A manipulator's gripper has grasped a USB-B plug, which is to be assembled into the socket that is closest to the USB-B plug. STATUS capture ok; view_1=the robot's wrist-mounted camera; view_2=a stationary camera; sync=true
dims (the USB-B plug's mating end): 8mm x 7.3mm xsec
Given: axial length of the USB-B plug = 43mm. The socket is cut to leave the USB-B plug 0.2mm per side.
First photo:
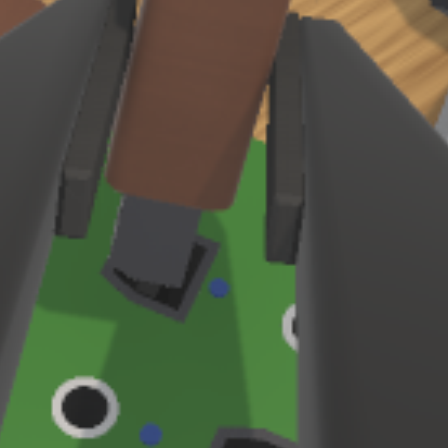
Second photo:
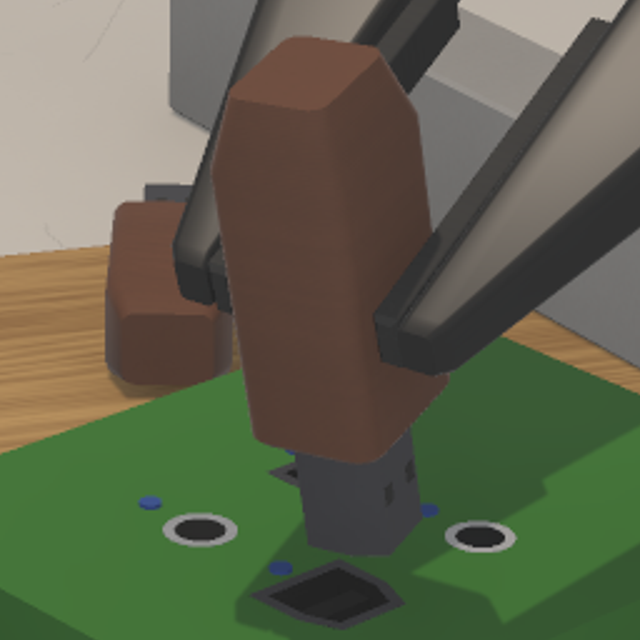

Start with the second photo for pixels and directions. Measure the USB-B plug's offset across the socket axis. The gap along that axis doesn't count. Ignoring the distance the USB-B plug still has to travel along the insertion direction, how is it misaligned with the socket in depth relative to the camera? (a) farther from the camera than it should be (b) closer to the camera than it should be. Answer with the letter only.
a
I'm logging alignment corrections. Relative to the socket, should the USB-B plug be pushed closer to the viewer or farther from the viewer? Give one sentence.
It should be pushed closer to the viewer.
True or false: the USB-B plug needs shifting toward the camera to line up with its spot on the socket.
True
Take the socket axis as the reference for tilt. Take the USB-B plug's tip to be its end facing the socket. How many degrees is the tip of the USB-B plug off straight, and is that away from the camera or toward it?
9°, away from the camera
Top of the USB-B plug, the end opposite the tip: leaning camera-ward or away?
Camera-ward
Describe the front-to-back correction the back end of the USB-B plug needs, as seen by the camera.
Leaning away from the camera
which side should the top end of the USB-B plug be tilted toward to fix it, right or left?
right
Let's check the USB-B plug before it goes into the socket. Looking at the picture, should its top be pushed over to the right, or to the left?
Right
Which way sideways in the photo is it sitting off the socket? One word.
right
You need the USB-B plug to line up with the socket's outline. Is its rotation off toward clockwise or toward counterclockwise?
It's off toward counterclockwise.
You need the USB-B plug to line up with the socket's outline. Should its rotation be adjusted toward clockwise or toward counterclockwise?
It should be adjusted toward clockwise.
